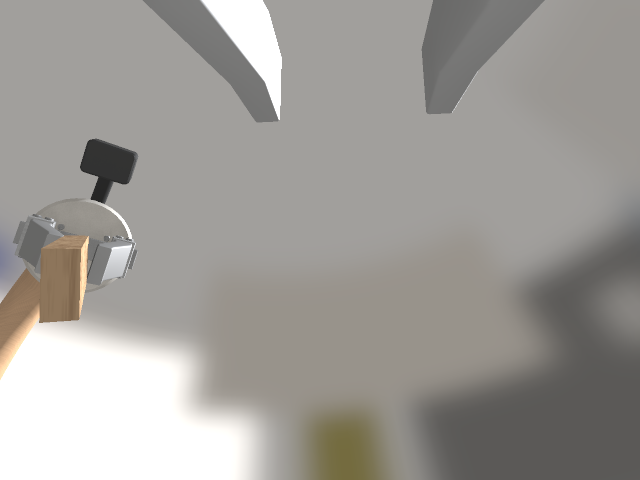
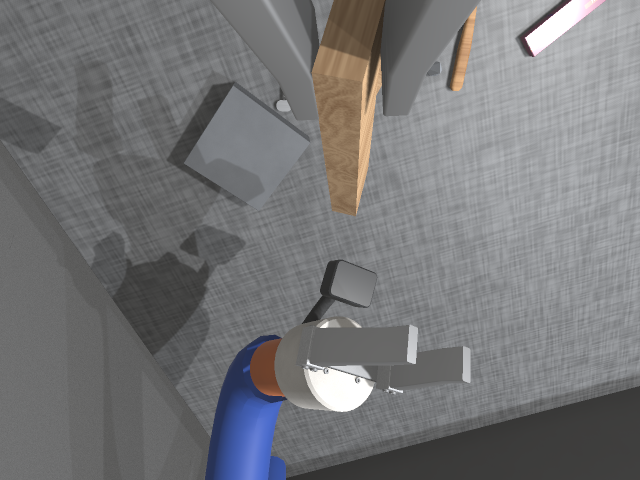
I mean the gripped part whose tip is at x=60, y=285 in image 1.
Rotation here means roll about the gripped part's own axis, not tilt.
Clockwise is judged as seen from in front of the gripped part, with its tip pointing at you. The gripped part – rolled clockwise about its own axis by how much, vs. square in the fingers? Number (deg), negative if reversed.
-15
